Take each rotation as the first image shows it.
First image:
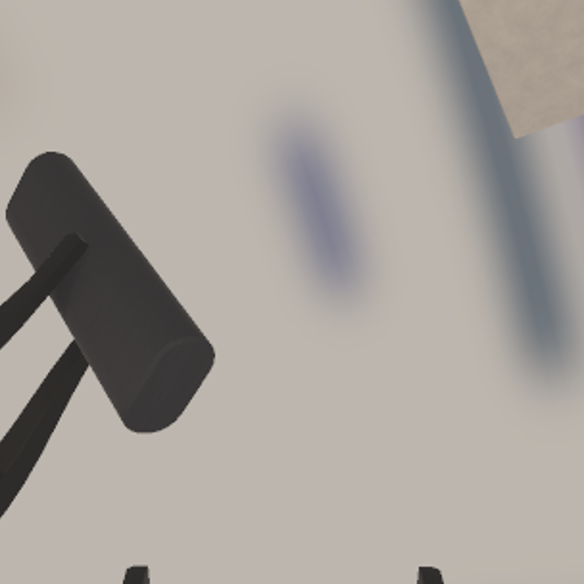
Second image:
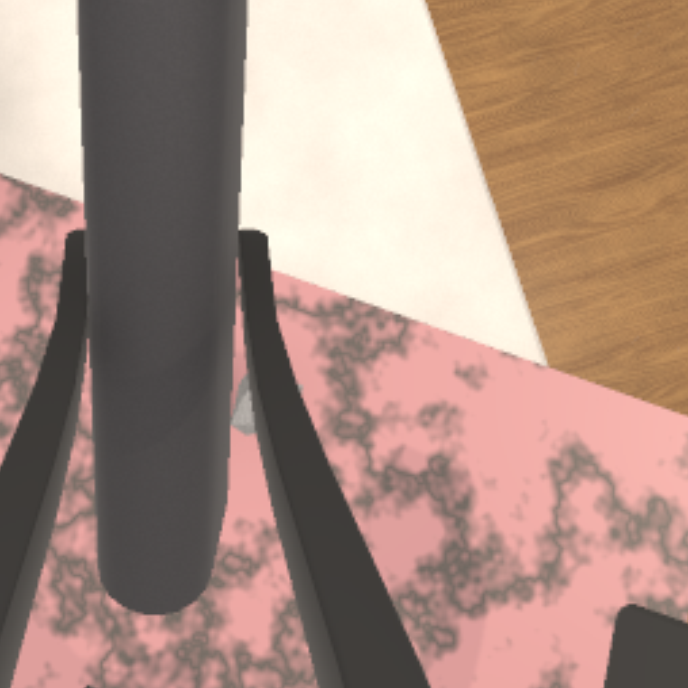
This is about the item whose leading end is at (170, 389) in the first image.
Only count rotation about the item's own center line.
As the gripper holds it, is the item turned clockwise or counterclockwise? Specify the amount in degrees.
13° counterclockwise
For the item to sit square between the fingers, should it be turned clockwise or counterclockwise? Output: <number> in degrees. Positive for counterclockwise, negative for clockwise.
-13
